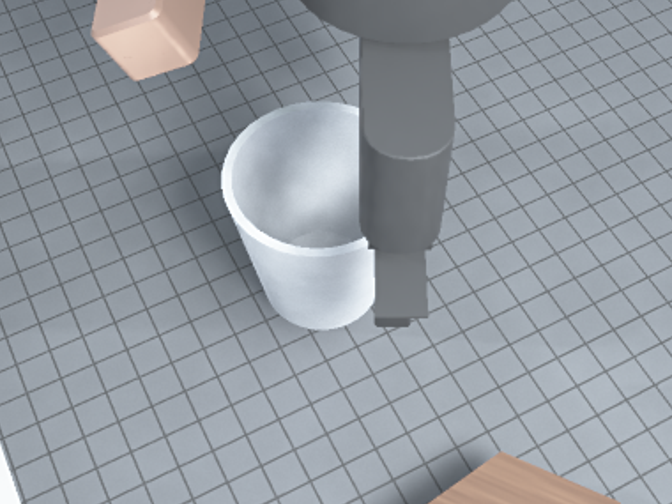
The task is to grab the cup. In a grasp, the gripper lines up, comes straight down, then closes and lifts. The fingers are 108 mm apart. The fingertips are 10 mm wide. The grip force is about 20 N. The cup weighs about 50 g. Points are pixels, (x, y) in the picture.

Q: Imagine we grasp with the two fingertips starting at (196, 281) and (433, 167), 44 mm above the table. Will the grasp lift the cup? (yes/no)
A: yes
